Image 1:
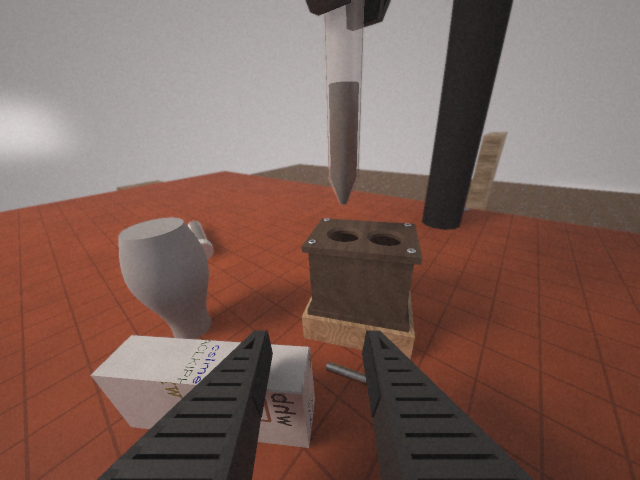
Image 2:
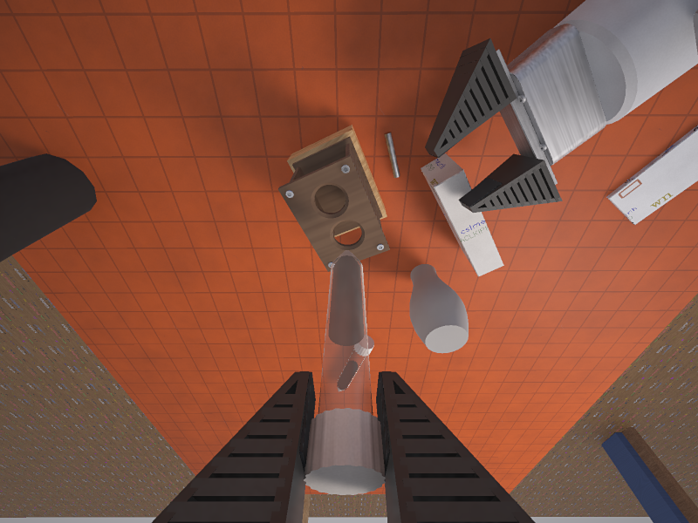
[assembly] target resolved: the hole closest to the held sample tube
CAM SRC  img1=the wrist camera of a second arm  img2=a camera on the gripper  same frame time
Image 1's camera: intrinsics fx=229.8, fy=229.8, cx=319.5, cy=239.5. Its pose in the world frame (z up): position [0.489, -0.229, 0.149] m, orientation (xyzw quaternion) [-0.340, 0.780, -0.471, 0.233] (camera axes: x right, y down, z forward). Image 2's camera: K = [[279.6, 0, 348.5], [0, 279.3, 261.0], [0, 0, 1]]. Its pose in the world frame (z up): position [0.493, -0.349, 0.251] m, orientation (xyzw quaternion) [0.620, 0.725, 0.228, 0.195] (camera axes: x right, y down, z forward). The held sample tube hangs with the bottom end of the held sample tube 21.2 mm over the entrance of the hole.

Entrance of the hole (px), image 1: (344, 233)
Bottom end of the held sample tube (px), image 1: (343, 204)
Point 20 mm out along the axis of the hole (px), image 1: (344, 206)
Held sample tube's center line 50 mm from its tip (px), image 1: (343, 118)
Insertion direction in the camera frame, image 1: [0.04, 0.89, 0.45]
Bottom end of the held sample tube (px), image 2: (347, 253)
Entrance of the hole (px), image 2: (347, 235)
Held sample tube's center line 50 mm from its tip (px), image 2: (346, 308)
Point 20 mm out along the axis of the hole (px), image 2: (347, 250)
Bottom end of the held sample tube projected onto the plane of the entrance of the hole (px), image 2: (347, 236)
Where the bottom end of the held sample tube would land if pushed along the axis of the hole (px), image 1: (343, 233)
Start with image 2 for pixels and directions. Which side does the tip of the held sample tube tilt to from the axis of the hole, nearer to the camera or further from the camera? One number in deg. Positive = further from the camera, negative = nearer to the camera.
0
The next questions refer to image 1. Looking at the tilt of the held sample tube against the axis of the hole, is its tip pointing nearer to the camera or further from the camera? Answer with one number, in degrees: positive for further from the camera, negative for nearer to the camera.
0
